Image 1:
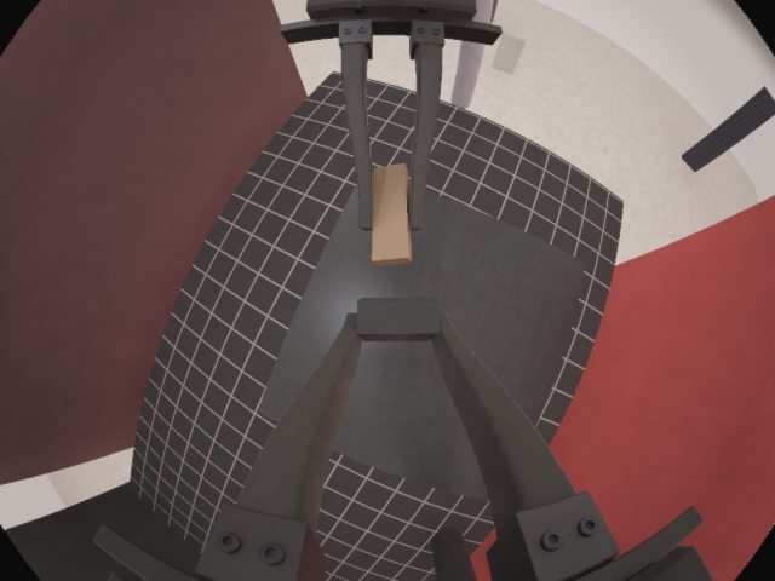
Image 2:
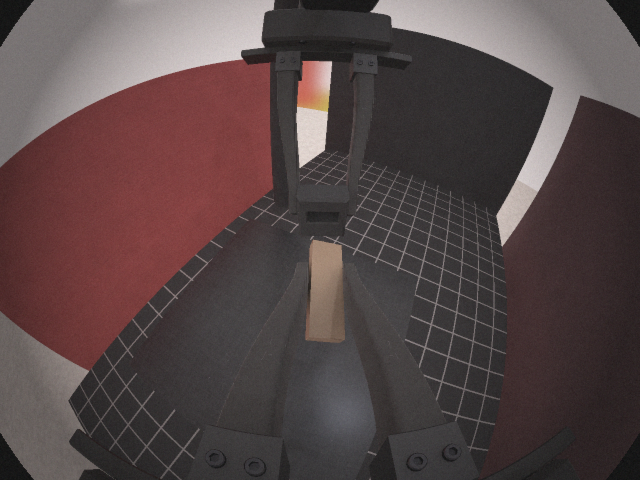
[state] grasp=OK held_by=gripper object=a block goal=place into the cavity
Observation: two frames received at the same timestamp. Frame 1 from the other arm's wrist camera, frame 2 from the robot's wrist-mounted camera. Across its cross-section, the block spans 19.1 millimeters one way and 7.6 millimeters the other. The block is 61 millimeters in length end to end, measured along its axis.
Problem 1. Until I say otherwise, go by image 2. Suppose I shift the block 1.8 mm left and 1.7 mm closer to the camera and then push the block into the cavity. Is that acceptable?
Not yet. Turn the block 15° counterclockwise, as seen from its rear end. Then make that move, and slide it straight in.
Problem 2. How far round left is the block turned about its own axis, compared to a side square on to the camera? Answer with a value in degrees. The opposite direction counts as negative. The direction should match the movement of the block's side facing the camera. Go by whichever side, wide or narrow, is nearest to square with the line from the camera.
-18
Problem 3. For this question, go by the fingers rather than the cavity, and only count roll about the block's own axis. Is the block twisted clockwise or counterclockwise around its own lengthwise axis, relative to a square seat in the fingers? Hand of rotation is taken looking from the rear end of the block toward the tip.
clockwise
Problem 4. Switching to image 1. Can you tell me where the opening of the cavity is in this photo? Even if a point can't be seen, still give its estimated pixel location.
(395,305)
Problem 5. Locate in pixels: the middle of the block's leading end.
(391,262)
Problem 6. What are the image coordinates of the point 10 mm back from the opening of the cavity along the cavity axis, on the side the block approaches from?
(395,285)
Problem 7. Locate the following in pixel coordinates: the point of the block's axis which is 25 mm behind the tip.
(391,219)
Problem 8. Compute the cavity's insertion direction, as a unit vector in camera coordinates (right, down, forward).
[0.00, 0.97, -0.26]
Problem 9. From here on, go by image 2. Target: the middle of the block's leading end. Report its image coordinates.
(325,245)
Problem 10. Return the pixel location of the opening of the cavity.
(323,218)
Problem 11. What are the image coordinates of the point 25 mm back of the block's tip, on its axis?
(325,279)
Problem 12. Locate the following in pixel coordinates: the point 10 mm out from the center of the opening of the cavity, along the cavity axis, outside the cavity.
(322,228)
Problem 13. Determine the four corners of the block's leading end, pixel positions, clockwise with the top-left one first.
(312,239), (341,244), (337,251), (309,246)
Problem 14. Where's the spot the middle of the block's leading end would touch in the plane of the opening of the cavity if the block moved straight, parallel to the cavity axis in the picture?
(325,219)
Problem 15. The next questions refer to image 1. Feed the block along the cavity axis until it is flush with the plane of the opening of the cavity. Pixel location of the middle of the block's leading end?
(392,305)
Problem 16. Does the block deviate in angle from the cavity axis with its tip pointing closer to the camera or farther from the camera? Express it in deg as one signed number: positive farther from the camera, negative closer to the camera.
0
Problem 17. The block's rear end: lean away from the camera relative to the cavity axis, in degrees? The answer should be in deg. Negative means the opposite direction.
0
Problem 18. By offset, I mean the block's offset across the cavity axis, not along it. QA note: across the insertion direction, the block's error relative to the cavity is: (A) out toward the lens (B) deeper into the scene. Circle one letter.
B
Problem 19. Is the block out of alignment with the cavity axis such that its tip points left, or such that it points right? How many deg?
0°
